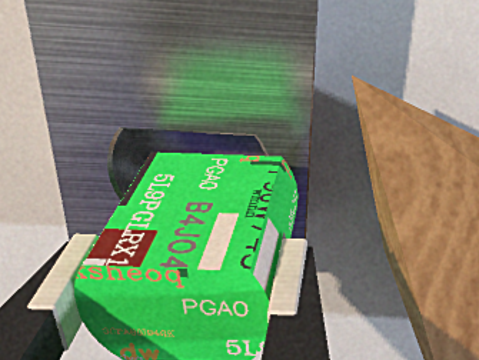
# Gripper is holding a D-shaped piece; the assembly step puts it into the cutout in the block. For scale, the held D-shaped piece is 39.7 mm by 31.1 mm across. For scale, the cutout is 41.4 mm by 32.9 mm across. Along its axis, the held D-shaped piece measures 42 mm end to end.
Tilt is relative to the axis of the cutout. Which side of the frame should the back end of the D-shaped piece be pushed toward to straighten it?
Right
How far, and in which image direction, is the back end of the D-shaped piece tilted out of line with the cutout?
4° to the left
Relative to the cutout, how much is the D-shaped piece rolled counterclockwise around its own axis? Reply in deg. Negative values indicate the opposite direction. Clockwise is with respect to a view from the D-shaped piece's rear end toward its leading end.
4
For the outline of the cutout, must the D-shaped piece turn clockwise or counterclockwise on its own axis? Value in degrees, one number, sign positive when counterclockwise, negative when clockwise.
-4
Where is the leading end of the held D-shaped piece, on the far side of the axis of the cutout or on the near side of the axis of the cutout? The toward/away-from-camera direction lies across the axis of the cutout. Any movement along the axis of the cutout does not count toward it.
near side
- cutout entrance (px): [190, 173]
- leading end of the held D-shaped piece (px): [220, 192]
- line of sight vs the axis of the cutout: 35 degrees
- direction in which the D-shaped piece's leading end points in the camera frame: [0.05, -0.52, 0.85]
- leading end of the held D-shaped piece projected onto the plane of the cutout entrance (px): [225, 172]
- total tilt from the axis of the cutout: 5 degrees
